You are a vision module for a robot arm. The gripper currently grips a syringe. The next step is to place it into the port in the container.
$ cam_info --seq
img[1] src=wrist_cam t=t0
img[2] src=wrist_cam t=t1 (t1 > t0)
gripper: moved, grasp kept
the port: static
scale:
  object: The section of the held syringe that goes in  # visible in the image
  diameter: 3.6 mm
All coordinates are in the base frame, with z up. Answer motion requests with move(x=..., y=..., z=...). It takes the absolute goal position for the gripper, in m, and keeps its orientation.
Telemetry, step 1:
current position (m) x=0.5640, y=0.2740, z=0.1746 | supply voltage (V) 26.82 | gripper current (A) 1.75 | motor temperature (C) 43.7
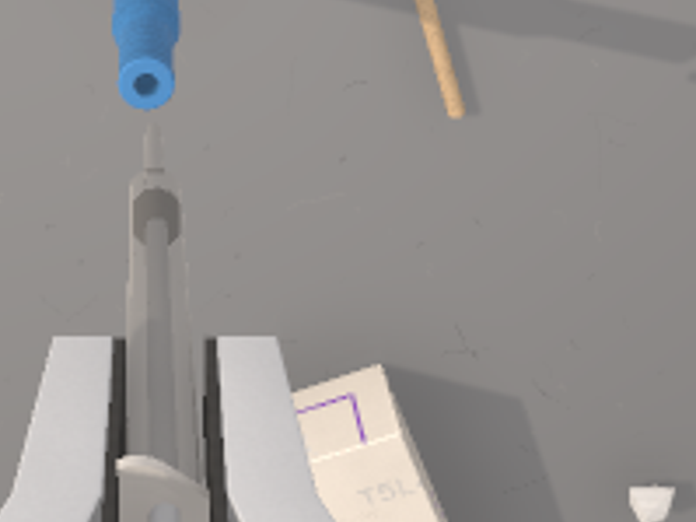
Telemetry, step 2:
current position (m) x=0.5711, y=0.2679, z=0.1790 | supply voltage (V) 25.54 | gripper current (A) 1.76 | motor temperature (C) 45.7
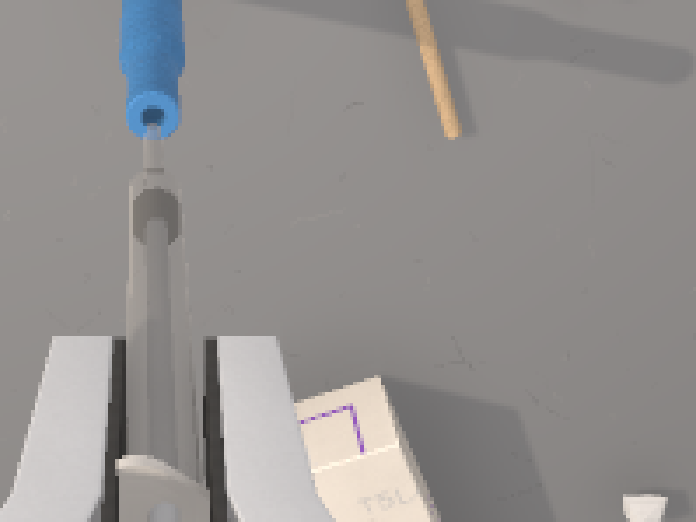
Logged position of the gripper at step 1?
x=0.5640, y=0.2740, z=0.1746
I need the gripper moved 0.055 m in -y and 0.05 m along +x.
move(x=0.6211, y=0.2129, z=0.1790)
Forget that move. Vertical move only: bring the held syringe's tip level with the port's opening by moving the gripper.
move(x=0.5711, y=0.2679, z=0.1727)
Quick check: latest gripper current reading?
1.76 A
